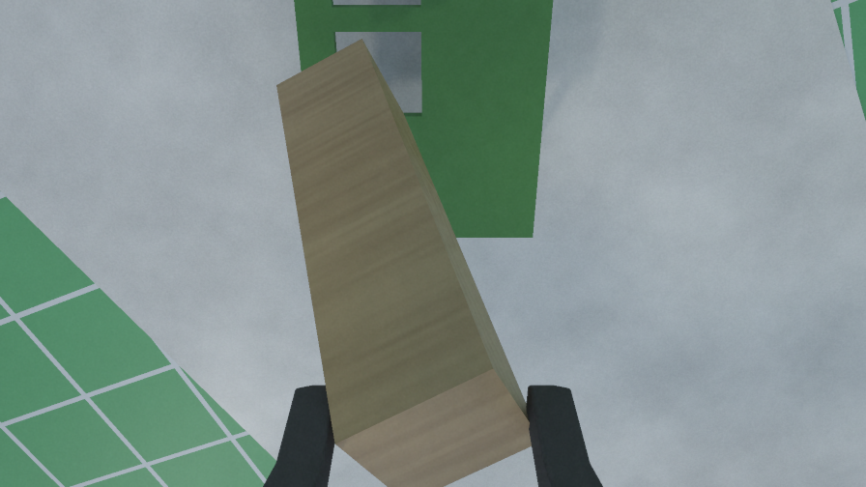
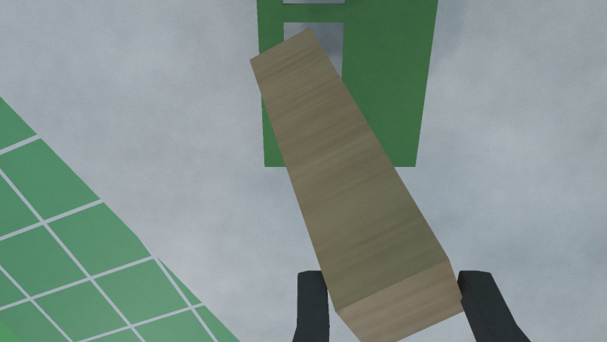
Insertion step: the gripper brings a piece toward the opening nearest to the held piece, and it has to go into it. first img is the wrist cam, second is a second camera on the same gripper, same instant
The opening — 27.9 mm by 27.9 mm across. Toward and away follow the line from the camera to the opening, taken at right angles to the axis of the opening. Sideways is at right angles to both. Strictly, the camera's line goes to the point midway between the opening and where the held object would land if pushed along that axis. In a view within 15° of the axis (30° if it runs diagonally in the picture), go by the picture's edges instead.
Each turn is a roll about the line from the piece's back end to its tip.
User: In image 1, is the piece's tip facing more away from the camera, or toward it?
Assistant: Away
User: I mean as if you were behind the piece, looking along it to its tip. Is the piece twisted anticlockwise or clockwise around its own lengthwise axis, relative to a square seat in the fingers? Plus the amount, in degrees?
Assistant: 23.4° anticlockwise
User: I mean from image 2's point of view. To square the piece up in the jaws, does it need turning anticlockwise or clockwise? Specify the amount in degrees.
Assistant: 23.4° clockwise
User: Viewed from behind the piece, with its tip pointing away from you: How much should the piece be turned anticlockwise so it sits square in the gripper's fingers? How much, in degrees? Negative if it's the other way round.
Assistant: -23.4
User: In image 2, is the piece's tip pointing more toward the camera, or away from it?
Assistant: Away
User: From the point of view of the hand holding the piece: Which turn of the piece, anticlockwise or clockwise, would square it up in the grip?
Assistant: Clockwise
